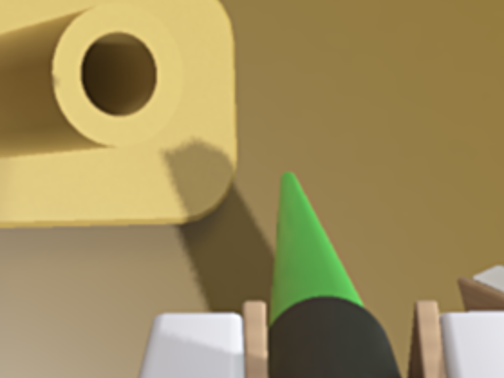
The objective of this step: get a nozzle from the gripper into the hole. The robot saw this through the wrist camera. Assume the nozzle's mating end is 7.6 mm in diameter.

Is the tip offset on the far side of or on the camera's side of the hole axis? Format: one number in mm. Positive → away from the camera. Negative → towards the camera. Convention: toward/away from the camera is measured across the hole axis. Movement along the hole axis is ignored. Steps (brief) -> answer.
Tip at (287, 179), hole at (119, 74)
Gap along the axis ≈ 34.9 mm
Pushed straight in, it lands at (141, 187)
Its miss has a component of 10.4 px away from the camera
Scale that way ≈ 8.2 px/mm
Offset = 10.4 / 8.2 = 1.3 mm
Answer: +1.3

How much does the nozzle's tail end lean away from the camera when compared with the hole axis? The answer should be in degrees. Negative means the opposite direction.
-27

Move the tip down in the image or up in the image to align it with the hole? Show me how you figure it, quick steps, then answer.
Tip at (287, 179), hole at (119, 74)
Gap along the axis ≈ 34.9 mm
Pushed straight in, it lands at (141, 187)
Its miss has a component of 114.9 px down in the image
Scale that way ≈ 9.1 px/mm
Offset = 114.9 / 9.1 = 12.6 mm
Answer: up

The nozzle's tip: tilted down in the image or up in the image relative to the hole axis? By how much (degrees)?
up, 10 degrees

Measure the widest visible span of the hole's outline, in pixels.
85 px

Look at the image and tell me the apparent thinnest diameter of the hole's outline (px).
77 px

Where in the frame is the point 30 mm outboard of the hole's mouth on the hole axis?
(237, 51)

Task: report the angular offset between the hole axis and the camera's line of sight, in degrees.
23 degrees

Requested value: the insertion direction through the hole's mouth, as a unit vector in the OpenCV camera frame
[-0.42, 0.23, 0.88]

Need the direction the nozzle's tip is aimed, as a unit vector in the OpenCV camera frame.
[0.01, 0.02, 1.00]

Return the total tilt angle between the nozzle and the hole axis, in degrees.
29 degrees
